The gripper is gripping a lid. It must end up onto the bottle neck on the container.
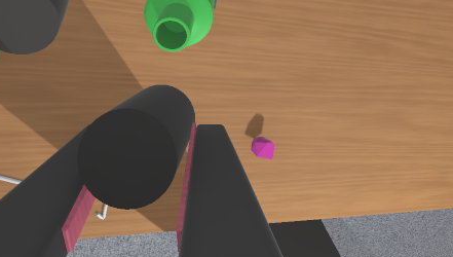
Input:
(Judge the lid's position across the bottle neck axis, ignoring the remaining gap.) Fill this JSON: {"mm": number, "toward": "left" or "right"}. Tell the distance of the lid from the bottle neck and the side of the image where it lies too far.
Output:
{"mm": 5, "toward": "right"}
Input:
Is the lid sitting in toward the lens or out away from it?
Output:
out
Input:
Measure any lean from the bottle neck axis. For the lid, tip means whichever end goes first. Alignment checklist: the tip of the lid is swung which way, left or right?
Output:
right
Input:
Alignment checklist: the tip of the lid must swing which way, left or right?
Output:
left
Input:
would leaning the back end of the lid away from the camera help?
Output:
yes
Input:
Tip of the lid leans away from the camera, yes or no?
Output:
Yes
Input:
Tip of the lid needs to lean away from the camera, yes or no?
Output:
No
